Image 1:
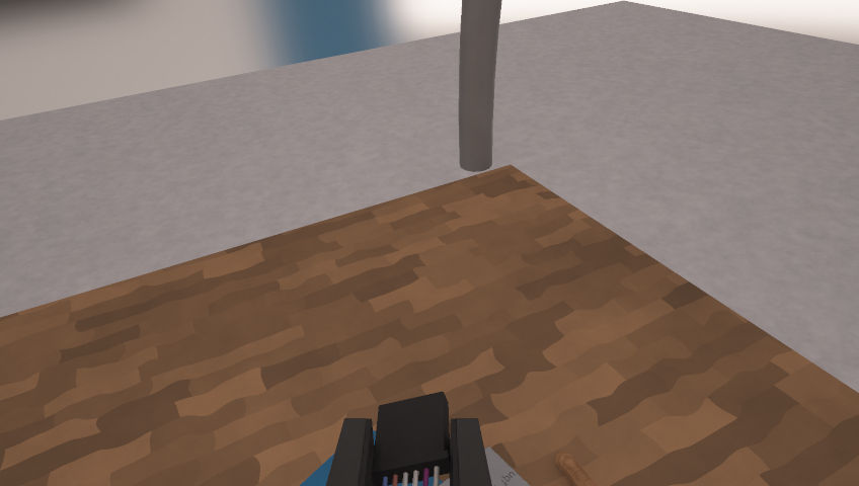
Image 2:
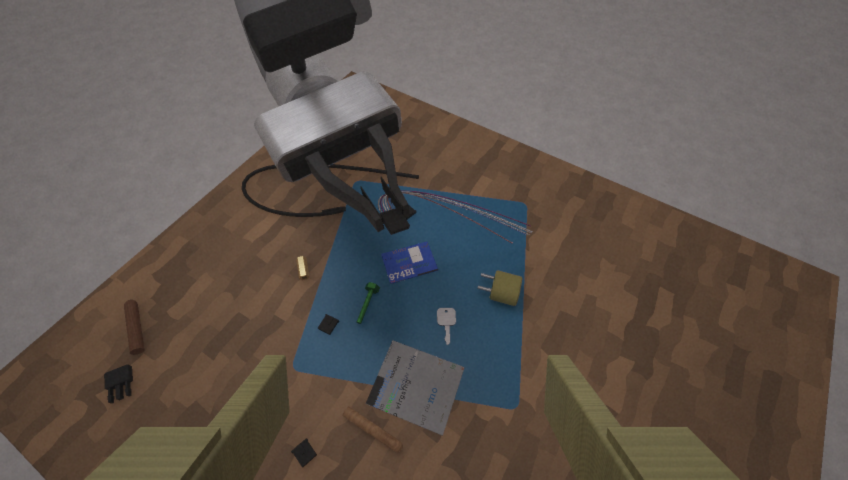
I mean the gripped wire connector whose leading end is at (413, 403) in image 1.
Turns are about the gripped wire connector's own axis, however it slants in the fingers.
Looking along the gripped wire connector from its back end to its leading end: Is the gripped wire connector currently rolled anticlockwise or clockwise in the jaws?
anticlockwise

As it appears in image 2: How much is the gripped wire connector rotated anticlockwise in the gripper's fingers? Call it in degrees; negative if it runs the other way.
-18

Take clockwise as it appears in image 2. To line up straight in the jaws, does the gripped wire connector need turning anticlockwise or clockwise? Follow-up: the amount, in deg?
18° anticlockwise

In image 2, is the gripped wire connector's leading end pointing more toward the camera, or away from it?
toward
